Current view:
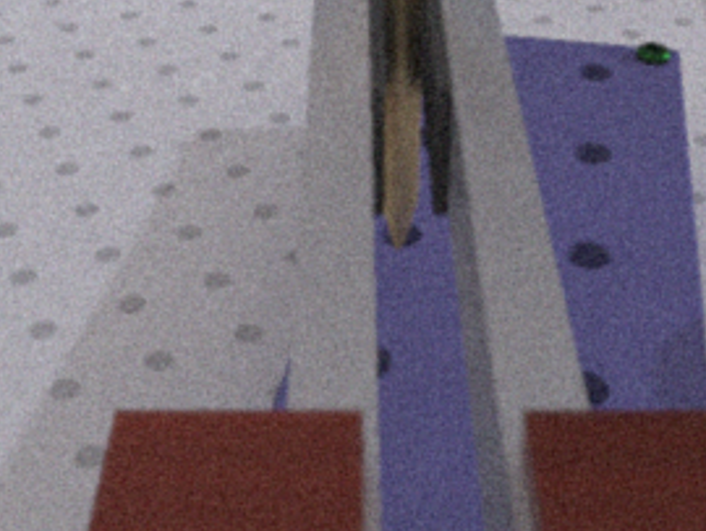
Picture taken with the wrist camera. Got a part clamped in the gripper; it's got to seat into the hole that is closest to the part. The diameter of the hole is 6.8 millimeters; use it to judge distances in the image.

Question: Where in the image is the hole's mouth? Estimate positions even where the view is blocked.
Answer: (367, 360)
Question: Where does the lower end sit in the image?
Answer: (398, 248)
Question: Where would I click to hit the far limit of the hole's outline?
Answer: (367, 343)
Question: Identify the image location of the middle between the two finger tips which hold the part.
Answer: (400, 22)
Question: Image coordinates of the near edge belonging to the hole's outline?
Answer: (367, 378)
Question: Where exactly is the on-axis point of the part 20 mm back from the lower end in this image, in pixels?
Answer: (400, 112)
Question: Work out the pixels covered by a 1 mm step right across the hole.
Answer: 7.4
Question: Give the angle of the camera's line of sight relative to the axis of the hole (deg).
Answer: 49
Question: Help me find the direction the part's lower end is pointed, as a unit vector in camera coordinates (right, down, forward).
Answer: [0.00, 0.93, 0.36]
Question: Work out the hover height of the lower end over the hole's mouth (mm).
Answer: 18
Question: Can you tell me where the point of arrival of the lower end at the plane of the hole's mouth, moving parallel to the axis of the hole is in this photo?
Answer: (396, 359)
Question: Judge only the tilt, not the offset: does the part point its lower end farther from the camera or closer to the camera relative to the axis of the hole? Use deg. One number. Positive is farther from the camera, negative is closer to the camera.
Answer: -2
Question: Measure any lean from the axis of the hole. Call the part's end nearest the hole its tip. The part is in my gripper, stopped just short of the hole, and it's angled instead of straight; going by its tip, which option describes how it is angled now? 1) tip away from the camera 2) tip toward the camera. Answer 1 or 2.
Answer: 2
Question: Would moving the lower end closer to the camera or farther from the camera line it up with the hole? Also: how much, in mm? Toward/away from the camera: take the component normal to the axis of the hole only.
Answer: 0 mm
